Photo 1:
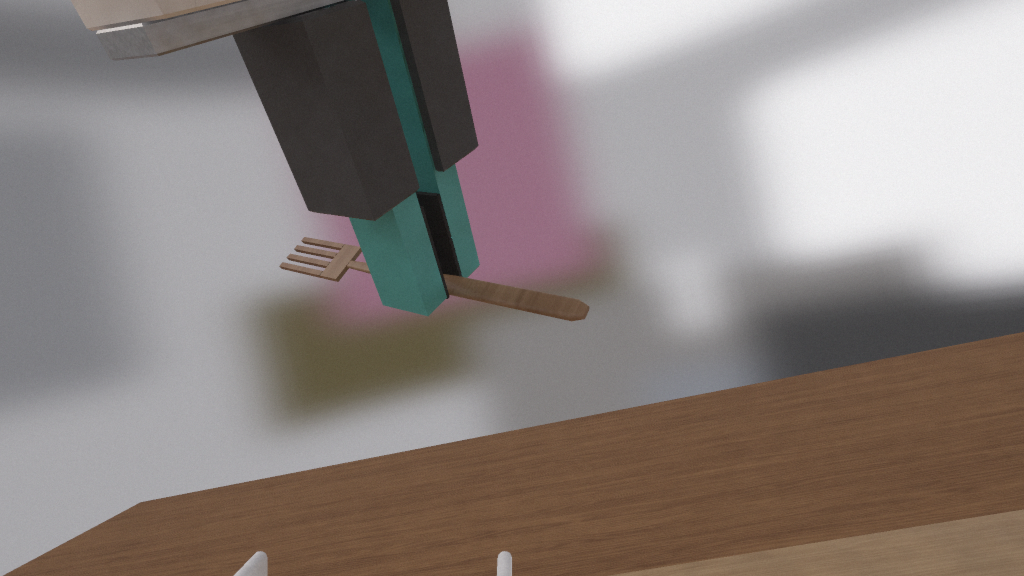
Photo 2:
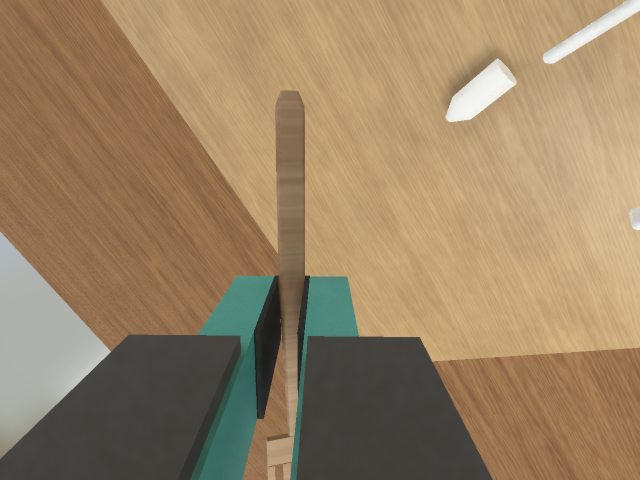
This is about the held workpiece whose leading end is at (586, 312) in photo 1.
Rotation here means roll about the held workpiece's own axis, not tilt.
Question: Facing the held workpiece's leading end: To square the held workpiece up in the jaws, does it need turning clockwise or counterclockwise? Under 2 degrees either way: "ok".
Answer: Clockwise
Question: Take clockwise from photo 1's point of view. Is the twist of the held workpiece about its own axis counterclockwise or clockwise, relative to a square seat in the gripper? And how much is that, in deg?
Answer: 16 degrees counterclockwise
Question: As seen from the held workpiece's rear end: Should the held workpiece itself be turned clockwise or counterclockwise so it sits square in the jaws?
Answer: Counterclockwise
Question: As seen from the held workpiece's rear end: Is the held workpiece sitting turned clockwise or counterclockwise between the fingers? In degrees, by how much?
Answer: 16 degrees clockwise
